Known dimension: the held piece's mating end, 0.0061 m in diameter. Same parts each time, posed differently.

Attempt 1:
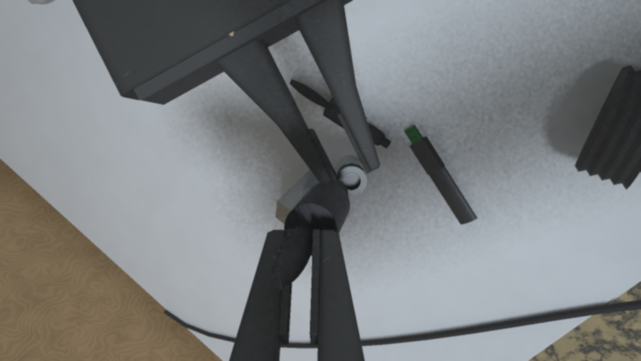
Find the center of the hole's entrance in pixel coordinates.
(351, 181)

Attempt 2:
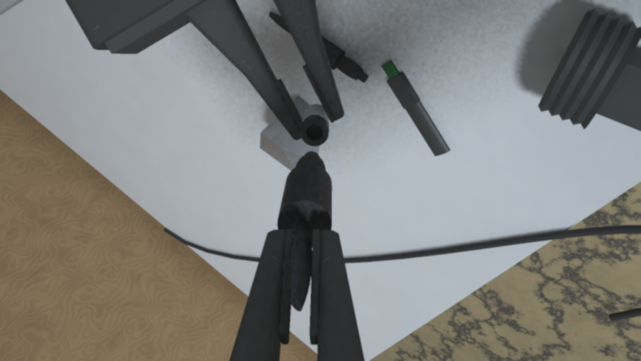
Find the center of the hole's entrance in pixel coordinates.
(314, 132)

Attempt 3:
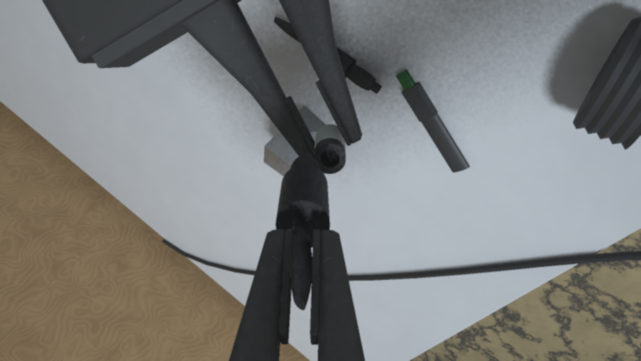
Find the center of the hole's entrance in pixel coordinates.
(329, 159)

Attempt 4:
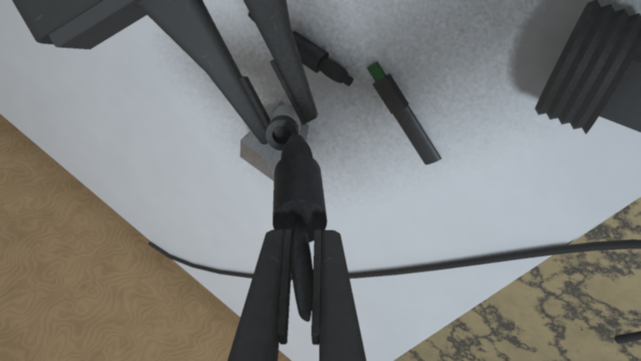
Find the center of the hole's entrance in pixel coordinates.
(281, 135)
